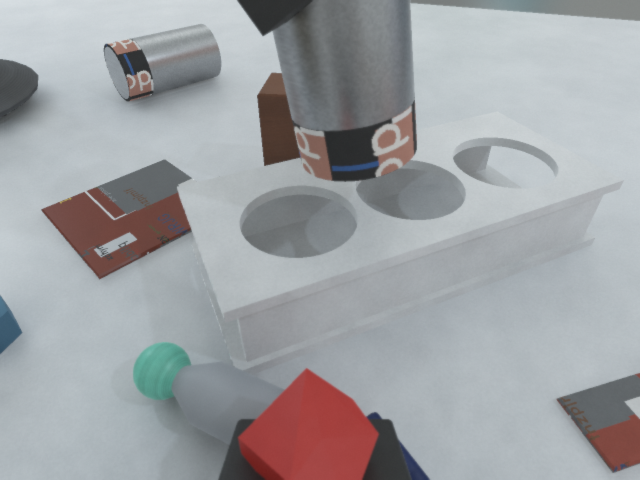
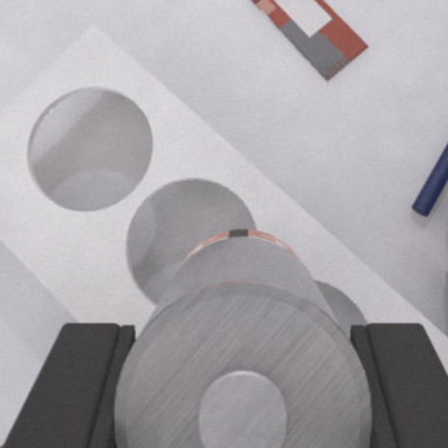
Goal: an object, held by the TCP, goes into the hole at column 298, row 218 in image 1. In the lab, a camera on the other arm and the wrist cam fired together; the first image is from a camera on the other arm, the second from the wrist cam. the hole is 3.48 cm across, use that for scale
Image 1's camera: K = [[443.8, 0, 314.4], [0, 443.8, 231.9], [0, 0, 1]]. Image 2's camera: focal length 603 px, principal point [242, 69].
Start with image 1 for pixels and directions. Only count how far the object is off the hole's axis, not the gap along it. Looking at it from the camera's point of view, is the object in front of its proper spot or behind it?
behind
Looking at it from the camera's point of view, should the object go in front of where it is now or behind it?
front
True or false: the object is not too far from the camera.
False
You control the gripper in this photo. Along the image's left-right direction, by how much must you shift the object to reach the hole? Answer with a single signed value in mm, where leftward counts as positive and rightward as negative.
+17 mm
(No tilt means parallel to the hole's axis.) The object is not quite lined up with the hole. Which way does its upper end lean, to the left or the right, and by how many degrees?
To the left, 9°
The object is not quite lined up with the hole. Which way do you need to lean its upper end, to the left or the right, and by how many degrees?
To the right, 9°
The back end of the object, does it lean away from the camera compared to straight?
Yes
